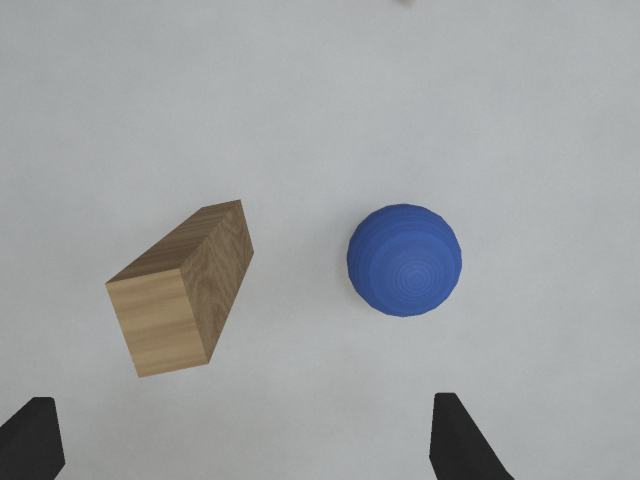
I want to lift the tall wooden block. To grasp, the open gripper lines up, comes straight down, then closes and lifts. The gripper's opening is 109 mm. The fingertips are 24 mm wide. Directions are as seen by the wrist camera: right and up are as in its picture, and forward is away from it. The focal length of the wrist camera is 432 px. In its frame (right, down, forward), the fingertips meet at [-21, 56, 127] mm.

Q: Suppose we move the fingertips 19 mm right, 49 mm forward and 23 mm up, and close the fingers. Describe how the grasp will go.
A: A finger hits the tall wooden block on the way in.
